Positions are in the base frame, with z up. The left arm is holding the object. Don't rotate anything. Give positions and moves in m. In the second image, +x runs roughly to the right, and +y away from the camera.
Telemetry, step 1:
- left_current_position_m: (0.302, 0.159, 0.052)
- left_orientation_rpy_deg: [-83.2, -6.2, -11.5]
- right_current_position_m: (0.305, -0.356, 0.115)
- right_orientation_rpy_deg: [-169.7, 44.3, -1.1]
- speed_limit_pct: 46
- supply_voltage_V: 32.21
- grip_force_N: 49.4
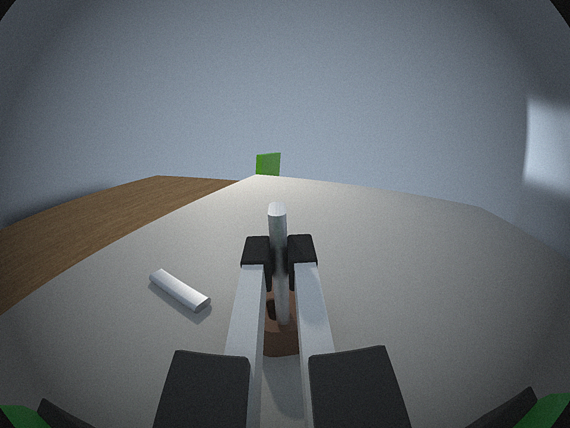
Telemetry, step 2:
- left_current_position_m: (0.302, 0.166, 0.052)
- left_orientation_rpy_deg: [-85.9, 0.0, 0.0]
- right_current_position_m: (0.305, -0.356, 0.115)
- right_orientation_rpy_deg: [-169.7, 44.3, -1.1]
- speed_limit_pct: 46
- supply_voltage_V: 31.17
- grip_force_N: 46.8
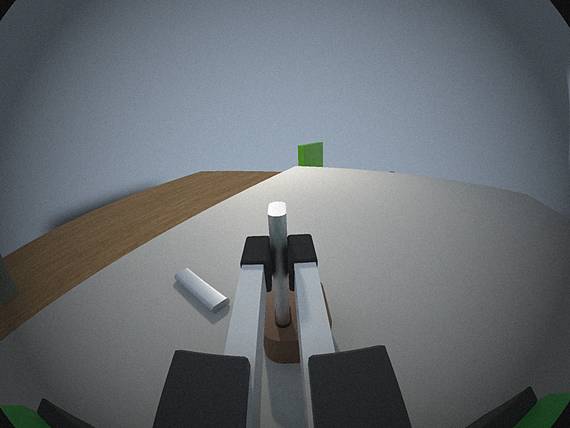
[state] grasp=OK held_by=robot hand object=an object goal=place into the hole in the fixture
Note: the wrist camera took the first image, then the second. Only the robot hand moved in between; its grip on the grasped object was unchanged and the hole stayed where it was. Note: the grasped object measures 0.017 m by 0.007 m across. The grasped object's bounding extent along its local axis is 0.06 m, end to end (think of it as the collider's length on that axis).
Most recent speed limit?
46%
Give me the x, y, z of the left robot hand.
(0.302, 0.166, 0.052)
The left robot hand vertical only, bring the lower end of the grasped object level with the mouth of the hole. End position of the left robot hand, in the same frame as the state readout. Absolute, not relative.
(0.302, 0.166, 0.050)
